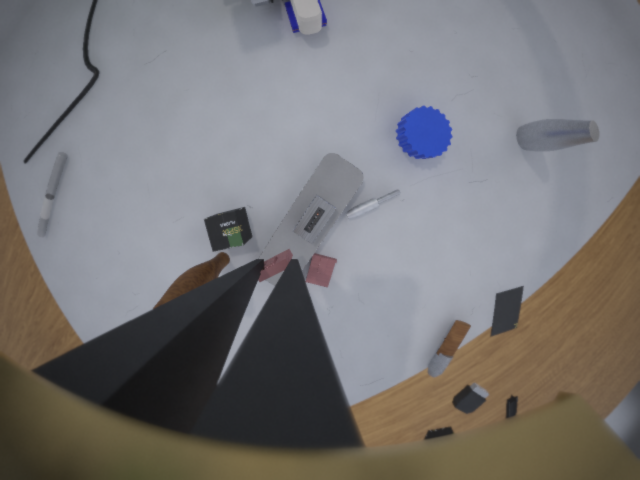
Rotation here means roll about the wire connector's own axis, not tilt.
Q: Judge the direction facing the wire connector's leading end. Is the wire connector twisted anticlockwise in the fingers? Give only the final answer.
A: no
